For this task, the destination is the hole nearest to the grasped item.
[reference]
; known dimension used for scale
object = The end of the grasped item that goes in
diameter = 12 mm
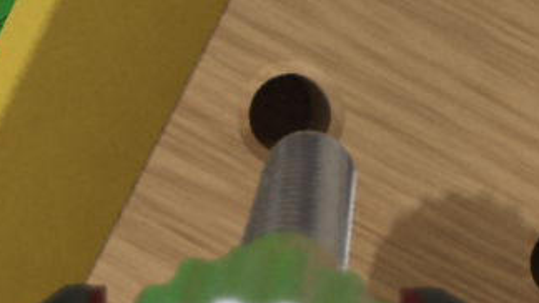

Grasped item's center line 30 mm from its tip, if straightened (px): (334, 200)
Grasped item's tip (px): (309, 172)
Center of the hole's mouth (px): (291, 115)
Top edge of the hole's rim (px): (291, 73)
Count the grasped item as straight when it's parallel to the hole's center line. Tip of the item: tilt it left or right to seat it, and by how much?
Left by 9°
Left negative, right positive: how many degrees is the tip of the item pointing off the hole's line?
9°
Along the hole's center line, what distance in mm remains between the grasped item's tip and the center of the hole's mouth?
Hard to tell from nearly end-on: probably 30 to 51 mm. A side view would help.
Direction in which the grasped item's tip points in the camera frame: [0.15, -0.41, 0.90]
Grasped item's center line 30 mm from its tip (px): (289, 269)
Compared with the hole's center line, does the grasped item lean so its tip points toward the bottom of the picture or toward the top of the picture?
Up
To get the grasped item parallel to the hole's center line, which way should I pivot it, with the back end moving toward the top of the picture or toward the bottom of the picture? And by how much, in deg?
Up, 15°
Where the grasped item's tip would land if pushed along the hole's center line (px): (288, 149)
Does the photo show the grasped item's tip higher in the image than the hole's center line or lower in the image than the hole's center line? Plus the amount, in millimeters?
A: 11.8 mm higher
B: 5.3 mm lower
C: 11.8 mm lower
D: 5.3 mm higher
B
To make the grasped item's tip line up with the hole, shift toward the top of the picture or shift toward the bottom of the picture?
Up
